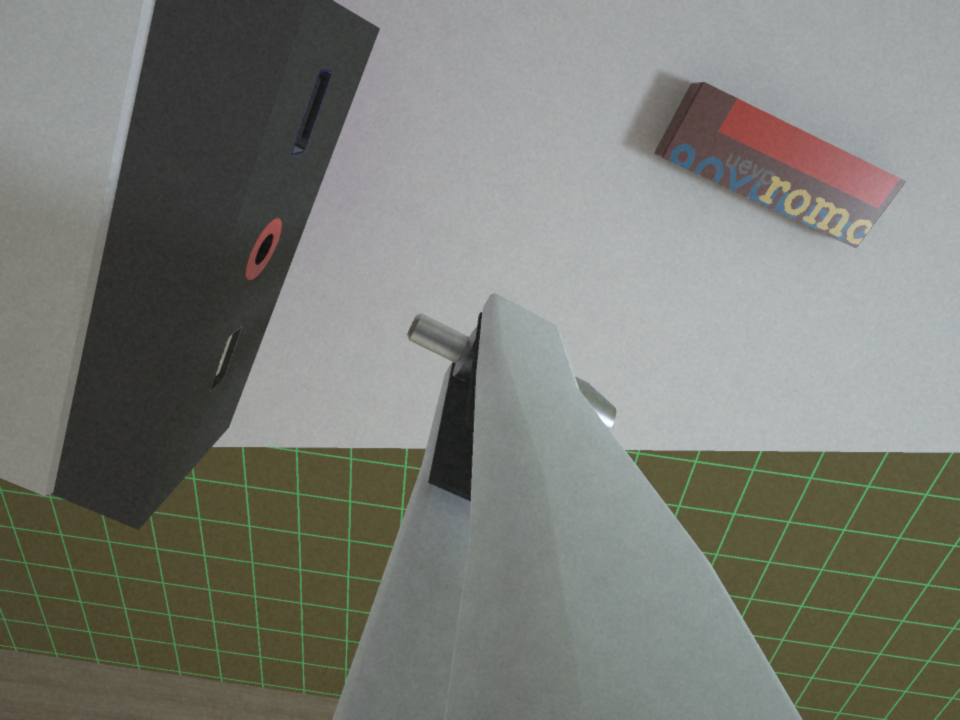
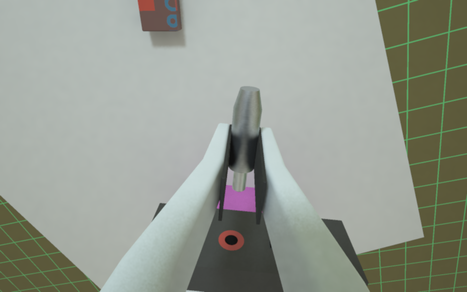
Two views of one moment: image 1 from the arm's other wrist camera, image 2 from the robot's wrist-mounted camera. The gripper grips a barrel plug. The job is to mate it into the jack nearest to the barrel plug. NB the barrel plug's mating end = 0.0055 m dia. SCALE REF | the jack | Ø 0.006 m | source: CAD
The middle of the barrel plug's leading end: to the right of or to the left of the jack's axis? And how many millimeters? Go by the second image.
Right, 1 mm
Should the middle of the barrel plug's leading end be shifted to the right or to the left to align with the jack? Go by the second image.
Left
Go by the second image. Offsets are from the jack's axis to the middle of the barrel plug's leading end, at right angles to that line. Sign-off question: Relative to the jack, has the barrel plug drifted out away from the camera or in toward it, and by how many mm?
Out away from the camera, 1 mm
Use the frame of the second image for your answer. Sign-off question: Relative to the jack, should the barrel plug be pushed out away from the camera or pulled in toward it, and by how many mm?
In toward the camera, 1 mm
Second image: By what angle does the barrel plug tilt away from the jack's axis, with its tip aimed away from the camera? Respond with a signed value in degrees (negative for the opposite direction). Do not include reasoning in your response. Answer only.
-1
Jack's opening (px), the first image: [264, 249]
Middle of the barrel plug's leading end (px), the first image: [411, 324]
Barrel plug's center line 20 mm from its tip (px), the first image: [507, 372]
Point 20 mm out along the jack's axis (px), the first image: [371, 303]
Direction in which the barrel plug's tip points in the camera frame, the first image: [-0.88, -0.44, -0.17]
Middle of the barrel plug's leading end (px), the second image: [238, 189]
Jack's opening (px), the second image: [231, 240]
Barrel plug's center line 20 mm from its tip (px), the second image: [243, 145]
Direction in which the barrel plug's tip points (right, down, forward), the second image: [-0.08, 0.89, 0.45]
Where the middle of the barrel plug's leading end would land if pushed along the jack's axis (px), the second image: [233, 237]
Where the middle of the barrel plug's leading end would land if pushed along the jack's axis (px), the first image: [266, 250]
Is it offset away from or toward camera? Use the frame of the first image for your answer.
Away
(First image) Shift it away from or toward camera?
Toward
